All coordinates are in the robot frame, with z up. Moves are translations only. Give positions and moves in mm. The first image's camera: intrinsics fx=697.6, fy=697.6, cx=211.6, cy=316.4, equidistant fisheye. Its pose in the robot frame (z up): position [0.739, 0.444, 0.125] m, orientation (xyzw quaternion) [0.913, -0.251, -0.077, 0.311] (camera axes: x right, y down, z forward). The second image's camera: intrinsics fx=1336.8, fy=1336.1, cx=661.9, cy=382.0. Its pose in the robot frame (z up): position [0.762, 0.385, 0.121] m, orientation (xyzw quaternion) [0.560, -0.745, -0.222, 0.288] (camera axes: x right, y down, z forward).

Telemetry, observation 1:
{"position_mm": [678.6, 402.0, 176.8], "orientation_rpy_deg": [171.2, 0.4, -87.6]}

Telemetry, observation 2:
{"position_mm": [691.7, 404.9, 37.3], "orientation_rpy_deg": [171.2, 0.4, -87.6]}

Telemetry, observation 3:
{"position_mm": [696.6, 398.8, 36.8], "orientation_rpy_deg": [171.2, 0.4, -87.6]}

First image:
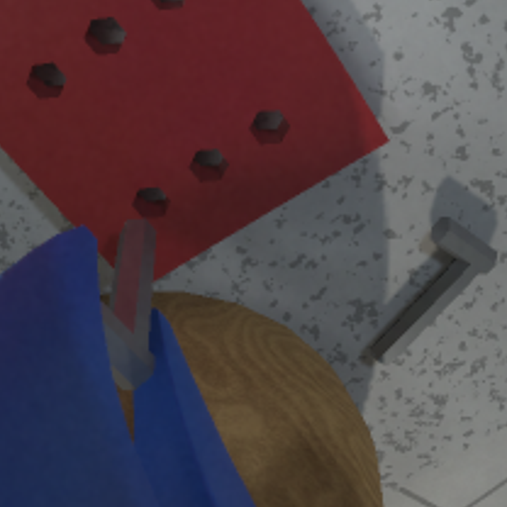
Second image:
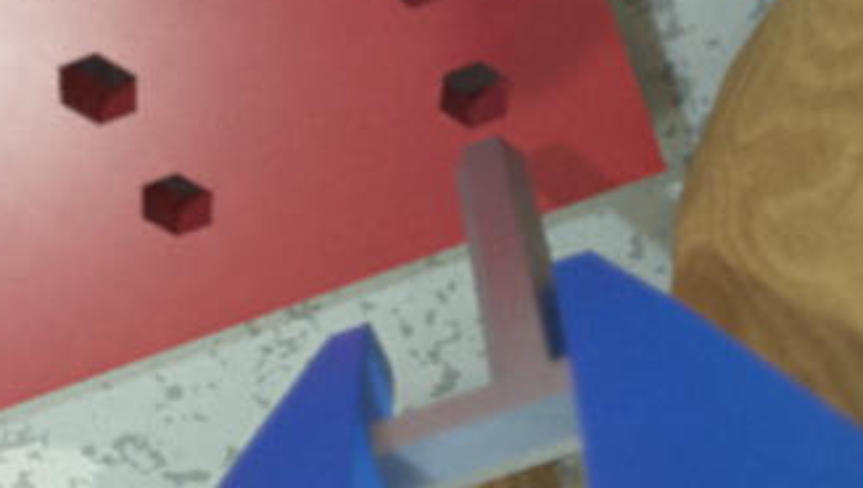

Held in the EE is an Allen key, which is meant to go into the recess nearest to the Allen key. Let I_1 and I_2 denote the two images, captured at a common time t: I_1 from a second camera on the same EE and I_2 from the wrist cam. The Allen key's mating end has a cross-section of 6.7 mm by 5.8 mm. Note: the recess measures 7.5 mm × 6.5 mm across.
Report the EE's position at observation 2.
[691.7, 404.9, 37.3]
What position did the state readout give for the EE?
[696.6, 398.8, 36.8]
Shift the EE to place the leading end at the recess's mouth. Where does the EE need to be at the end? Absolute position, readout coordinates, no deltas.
[698.7, 398.8, 27.9]
